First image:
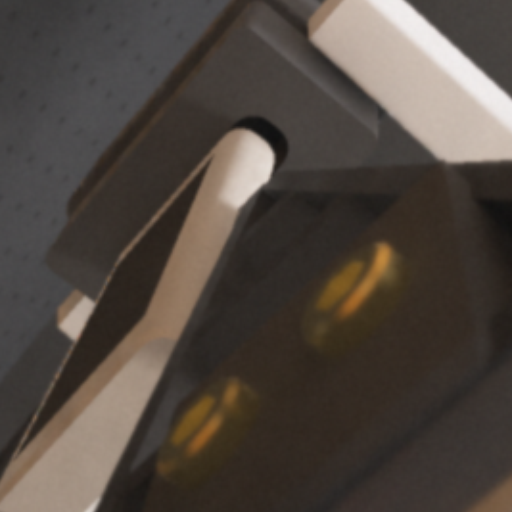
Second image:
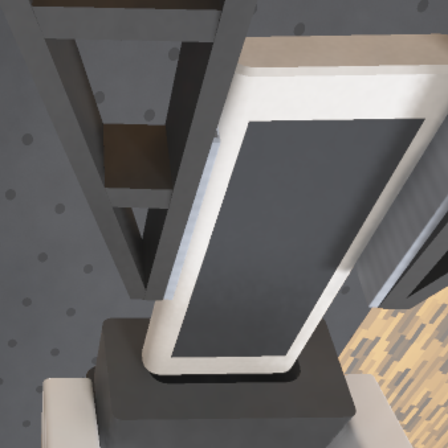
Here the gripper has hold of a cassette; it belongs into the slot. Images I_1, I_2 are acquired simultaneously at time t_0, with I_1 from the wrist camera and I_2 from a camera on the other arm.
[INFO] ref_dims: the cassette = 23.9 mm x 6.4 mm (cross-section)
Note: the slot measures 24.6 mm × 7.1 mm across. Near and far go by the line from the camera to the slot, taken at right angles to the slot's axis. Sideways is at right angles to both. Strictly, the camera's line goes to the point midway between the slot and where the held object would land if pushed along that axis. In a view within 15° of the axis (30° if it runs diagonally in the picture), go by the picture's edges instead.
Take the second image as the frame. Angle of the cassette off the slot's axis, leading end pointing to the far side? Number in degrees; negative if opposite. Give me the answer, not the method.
0
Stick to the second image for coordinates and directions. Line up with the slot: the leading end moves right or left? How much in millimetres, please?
Right, 1.5 mm
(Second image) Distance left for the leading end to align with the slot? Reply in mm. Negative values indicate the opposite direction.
-1.5
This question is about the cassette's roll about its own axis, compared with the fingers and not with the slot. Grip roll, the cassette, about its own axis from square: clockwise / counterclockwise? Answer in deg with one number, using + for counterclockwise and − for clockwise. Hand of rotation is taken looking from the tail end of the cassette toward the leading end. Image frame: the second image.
+4
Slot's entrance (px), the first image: [206, 202]
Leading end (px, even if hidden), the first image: [194, 211]
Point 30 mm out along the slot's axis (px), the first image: [160, 319]
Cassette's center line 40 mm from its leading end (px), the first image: [120, 388]
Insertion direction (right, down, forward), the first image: [0.04, -0.34, 0.94]
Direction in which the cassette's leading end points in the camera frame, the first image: [0.04, -0.34, 0.94]
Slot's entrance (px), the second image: [223, 365]
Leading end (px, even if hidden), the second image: [215, 359]
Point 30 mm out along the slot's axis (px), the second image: [291, 220]
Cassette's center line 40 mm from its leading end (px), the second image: [312, 136]
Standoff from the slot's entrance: 0.9 mm
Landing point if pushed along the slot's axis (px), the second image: [214, 362]
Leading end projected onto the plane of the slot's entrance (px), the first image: [196, 208]
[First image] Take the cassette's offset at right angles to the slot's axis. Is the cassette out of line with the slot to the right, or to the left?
left
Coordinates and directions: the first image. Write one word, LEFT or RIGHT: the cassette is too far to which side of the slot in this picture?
LEFT
